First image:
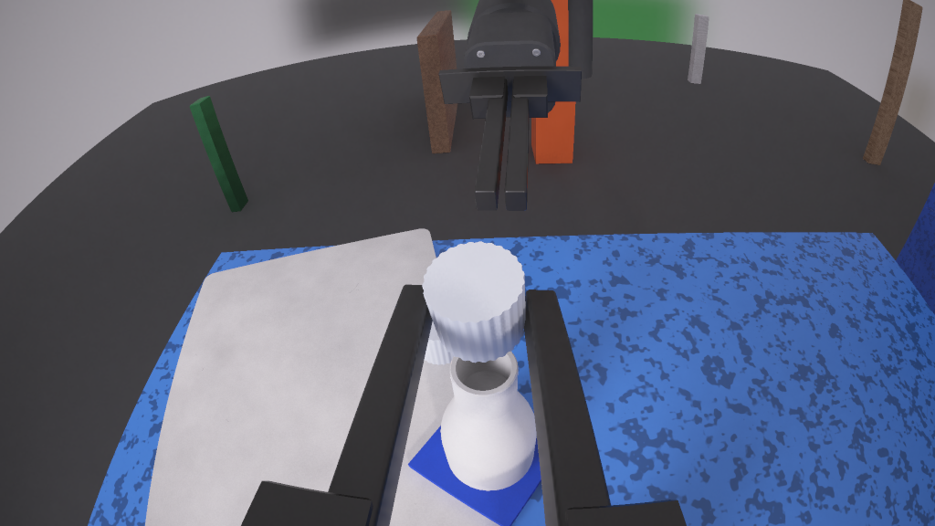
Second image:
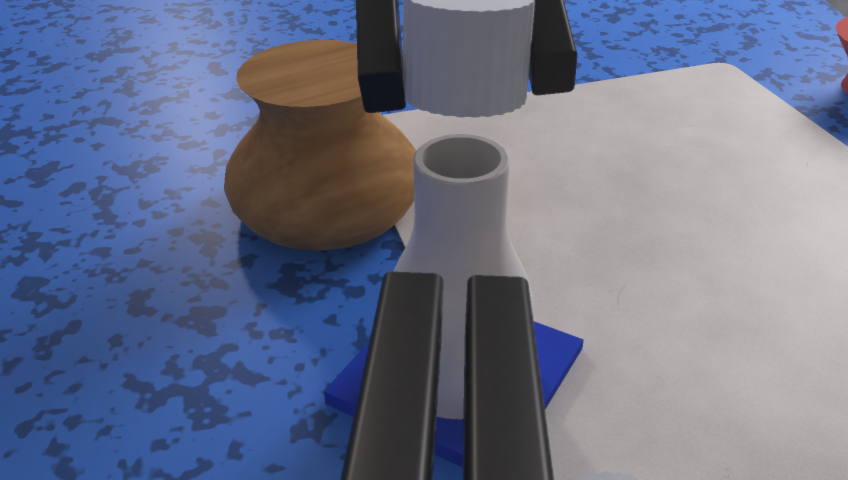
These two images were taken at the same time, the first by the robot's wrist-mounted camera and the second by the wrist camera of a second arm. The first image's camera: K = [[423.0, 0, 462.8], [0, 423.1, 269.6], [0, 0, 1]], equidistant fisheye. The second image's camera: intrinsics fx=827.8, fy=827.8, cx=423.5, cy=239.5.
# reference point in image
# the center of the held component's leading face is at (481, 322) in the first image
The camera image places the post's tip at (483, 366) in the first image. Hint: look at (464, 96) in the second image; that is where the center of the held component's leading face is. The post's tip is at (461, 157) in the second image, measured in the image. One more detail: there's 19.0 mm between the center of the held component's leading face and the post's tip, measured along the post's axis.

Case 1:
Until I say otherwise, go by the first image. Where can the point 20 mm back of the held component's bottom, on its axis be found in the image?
(474, 285)
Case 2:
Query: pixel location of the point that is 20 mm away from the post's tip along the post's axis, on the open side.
(480, 330)
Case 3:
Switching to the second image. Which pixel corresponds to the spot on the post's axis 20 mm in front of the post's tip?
(462, 84)
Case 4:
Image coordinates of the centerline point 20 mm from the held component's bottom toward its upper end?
(468, 8)
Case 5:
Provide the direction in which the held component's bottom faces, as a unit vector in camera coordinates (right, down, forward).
[-0.02, 0.88, 0.48]
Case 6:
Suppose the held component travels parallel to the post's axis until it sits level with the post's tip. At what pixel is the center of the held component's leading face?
(462, 165)
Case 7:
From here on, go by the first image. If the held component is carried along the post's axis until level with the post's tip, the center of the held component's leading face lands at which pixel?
(483, 357)
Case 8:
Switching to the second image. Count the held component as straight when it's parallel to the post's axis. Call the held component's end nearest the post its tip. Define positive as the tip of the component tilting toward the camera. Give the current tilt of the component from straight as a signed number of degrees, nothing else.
9
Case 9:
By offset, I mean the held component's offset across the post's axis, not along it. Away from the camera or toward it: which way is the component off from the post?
toward
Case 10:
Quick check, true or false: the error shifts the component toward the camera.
True
